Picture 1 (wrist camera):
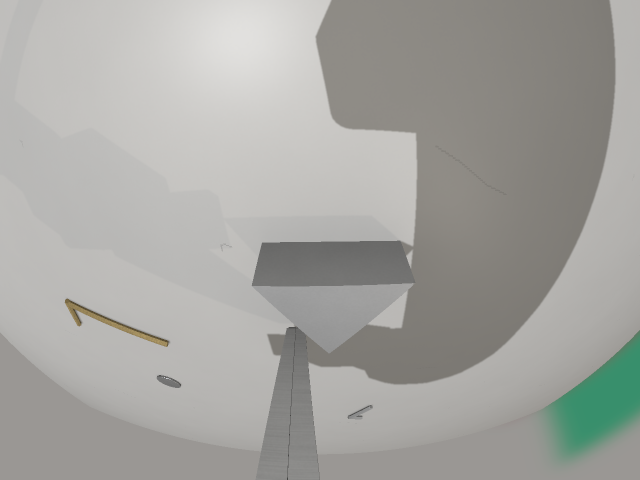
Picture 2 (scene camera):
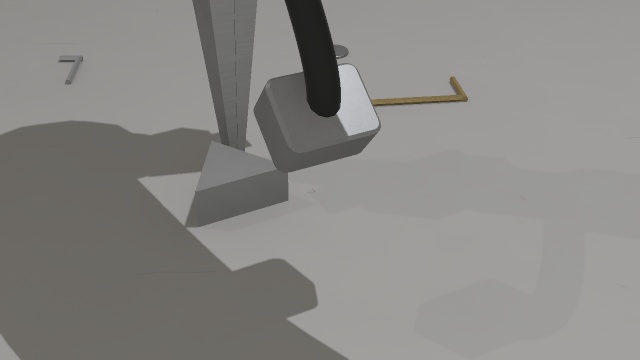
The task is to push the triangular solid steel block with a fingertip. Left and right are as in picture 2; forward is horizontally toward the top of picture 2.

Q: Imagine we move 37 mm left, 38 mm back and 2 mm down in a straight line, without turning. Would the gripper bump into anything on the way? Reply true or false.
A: true
